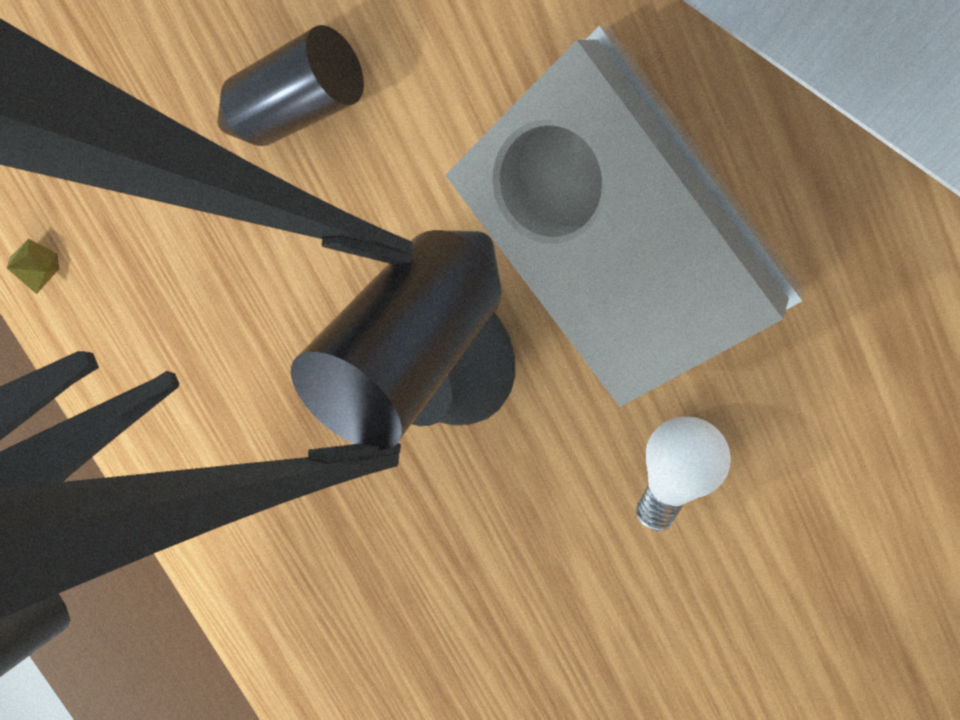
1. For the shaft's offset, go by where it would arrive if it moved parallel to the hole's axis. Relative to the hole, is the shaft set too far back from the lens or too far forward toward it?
Too far back from the lens, 8.9 mm.
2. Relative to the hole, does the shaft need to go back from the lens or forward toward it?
Forward toward the lens, 8.9 mm.
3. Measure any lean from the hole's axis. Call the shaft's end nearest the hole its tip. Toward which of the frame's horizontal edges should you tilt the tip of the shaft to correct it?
Toward the bottom edge
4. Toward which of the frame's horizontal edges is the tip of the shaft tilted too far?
Toward the top edge
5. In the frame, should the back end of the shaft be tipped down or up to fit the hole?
up
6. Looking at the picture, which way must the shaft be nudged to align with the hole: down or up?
Up
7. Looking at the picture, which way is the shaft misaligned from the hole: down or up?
Down
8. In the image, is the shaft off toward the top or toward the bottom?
Bottom
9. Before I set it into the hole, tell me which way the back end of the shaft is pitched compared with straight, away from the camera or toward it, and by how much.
Away from the camera by 9°
